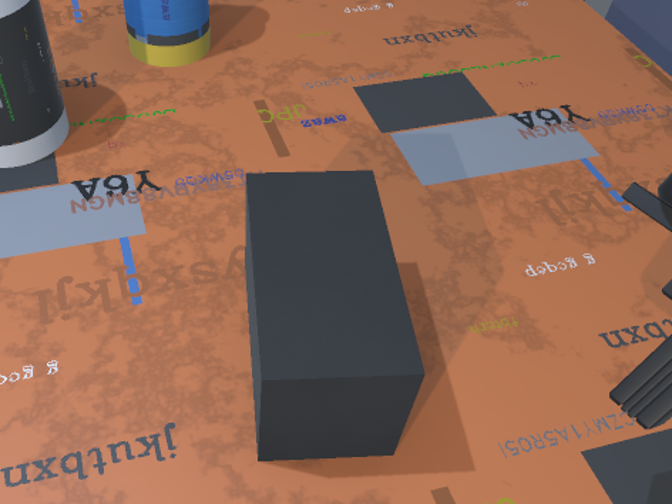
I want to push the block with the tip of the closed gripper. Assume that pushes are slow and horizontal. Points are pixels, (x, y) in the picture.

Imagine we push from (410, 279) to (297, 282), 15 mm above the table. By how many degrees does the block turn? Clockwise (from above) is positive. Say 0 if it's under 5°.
-34
